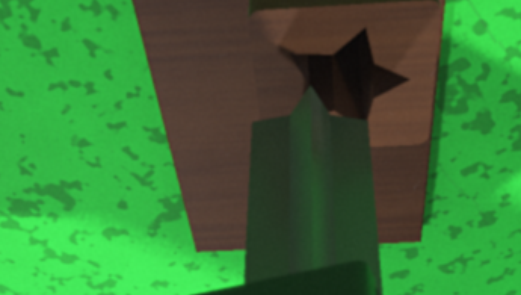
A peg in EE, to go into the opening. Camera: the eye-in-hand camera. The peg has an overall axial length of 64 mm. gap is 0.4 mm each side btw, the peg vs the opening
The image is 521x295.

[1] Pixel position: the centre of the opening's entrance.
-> (344, 83)
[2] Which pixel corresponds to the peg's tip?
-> (309, 134)
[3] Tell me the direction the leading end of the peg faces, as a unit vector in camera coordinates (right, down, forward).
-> [0.00, -0.80, 0.60]
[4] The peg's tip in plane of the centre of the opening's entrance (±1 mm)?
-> no
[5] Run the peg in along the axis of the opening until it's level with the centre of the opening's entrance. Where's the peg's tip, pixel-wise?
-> (309, 105)
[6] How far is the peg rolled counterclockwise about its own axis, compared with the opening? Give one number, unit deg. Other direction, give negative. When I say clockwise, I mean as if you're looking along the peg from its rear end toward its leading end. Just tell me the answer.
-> 15
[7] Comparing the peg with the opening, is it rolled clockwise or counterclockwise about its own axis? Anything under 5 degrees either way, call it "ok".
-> counterclockwise
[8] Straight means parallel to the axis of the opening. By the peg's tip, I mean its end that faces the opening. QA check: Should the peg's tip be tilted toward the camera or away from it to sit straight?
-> The tip should be tilted 3° toward the camera.
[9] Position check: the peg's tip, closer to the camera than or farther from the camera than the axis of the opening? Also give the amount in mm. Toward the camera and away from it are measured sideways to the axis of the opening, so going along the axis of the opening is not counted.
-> farther, 3 mm
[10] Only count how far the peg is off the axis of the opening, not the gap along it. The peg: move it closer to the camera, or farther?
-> Closer
